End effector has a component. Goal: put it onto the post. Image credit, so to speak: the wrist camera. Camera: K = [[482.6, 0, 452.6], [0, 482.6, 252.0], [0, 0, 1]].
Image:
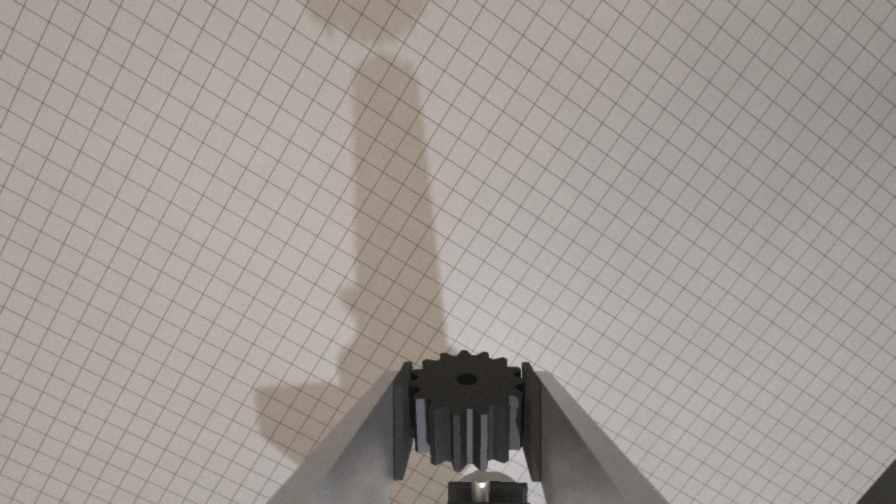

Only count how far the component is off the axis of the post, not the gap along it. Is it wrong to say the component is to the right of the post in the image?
Yes
